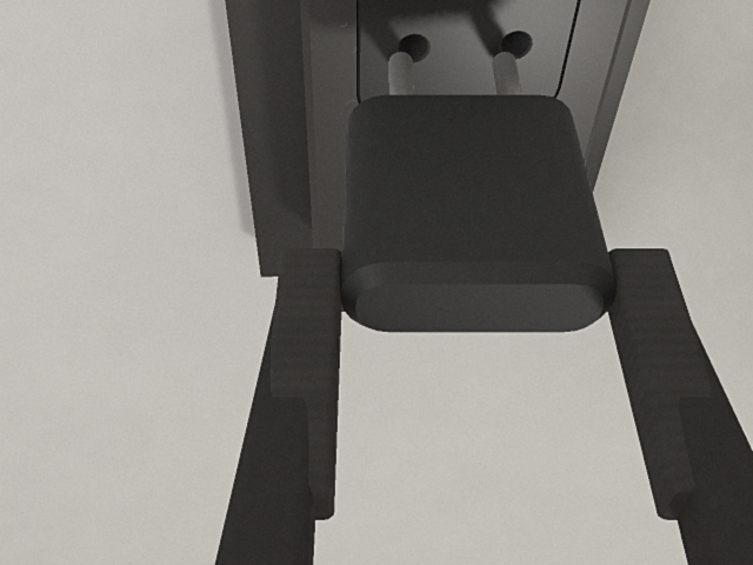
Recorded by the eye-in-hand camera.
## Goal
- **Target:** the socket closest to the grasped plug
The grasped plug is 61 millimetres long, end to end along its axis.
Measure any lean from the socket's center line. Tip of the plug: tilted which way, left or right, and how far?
4° to the right
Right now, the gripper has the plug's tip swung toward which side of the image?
Right
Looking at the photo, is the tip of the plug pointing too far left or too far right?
It's pointing too far right.
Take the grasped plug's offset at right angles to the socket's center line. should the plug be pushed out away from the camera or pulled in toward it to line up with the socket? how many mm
pulled in toward the camera, 1.4 mm
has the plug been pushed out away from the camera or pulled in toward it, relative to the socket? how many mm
pushed out away from the camera, 1.4 mm
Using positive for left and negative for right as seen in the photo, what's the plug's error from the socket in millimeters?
+2.8 mm
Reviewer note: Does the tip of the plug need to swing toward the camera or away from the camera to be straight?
The tip needs to swing 4° toward the camera.
